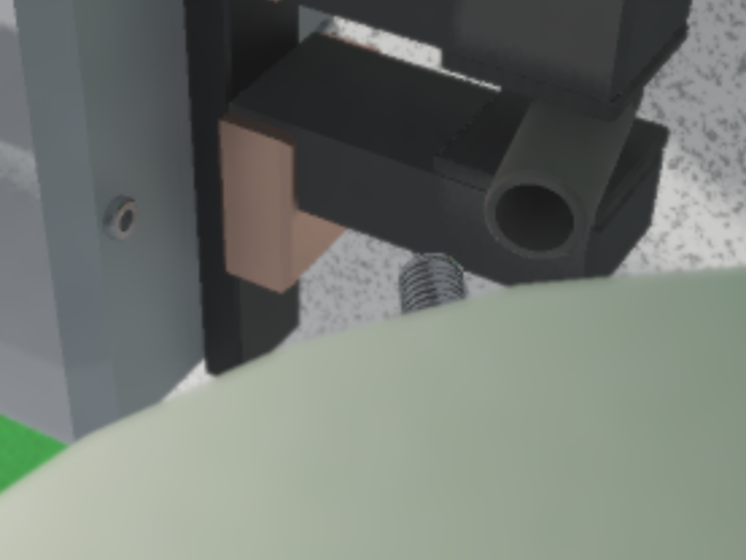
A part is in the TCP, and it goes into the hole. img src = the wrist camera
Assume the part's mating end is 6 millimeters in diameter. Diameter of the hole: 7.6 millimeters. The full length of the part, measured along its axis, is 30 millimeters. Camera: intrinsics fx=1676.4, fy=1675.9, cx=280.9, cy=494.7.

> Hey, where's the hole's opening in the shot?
(534,218)
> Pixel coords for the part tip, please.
(431,276)
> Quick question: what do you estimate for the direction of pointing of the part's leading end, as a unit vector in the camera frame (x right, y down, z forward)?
[-0.01, -0.73, 0.68]
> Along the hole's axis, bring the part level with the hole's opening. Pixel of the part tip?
(472,196)
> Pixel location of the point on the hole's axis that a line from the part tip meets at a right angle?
(496,300)
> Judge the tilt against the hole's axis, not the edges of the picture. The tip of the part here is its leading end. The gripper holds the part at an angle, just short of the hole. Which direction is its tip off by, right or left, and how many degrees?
Left, 21 degrees
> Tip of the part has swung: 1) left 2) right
1
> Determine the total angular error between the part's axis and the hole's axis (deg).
21
